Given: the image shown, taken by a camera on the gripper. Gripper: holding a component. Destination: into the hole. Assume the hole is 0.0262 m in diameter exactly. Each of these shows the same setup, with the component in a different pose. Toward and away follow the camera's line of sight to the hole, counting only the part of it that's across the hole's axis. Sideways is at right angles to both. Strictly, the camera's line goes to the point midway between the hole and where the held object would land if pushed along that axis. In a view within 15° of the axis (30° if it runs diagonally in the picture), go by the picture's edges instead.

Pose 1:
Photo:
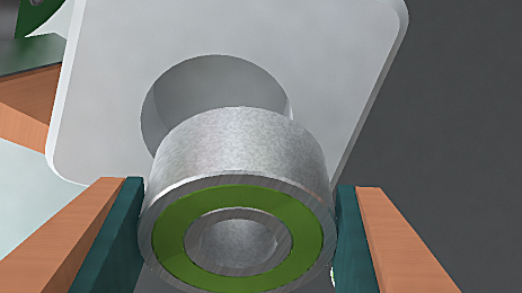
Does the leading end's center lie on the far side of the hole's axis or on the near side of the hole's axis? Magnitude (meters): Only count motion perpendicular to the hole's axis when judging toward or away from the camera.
0.0008 m to the far side
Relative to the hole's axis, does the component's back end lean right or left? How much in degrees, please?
0°
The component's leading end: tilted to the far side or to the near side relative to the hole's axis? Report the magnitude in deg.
11° to the near side
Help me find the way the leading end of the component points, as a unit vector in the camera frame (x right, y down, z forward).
[-0.02, -0.50, 0.86]

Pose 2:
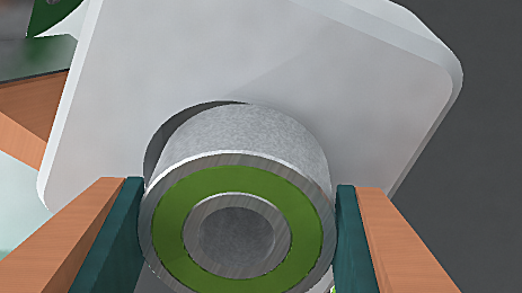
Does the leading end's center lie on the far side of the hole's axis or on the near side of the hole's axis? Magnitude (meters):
0.0010 m to the near side
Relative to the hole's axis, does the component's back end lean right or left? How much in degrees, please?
0°
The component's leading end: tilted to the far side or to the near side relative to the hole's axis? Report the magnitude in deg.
0°
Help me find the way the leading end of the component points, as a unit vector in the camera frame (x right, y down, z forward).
[0.03, -0.34, 0.94]

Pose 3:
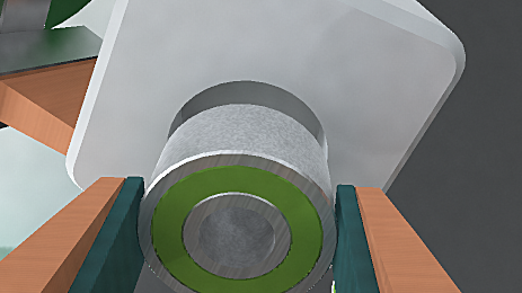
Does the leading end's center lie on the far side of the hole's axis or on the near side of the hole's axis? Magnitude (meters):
0.0000 m
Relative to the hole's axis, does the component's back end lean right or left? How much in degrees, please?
0°
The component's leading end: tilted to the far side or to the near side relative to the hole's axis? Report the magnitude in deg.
0°
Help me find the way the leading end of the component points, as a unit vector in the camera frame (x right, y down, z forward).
[0.03, -0.34, 0.94]

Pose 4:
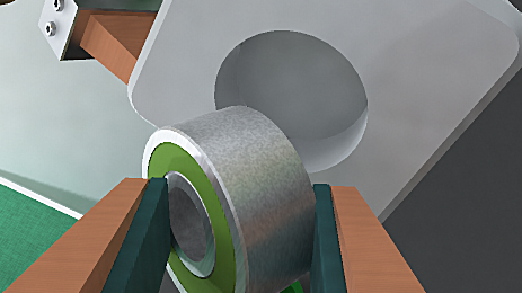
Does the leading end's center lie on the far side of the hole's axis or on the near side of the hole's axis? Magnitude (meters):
0.0073 m to the far side
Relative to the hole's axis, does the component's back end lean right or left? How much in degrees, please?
32° left
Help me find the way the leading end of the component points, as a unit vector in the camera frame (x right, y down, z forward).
[0.76, -0.15, 0.63]

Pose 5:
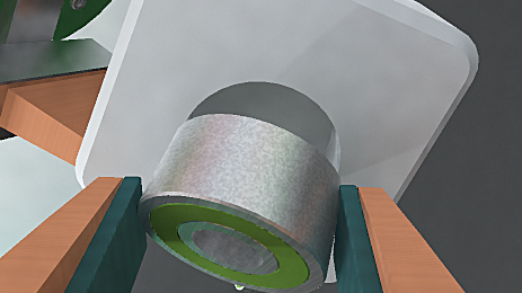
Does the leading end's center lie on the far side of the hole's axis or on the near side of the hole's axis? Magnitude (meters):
0.0020 m to the near side
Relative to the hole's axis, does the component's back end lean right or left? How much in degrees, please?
13° left
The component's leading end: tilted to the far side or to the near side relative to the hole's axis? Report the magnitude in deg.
28° to the near side
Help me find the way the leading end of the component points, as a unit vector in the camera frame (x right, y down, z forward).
[0.29, -0.66, 0.69]

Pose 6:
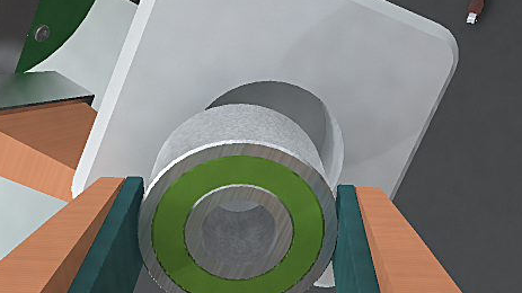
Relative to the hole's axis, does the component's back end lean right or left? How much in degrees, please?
4° left
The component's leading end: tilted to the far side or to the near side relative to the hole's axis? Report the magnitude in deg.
3° to the near side
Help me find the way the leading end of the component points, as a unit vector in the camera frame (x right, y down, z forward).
[-0.06, -0.24, 0.97]

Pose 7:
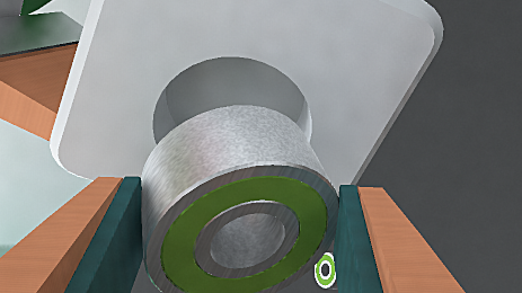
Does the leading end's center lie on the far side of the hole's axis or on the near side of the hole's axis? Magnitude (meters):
0.0021 m to the far side
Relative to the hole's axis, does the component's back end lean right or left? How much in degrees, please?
15° right
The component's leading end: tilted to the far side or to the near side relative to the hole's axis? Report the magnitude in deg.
5° to the near side
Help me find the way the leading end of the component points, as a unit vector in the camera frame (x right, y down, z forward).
[-0.27, -0.45, 0.85]
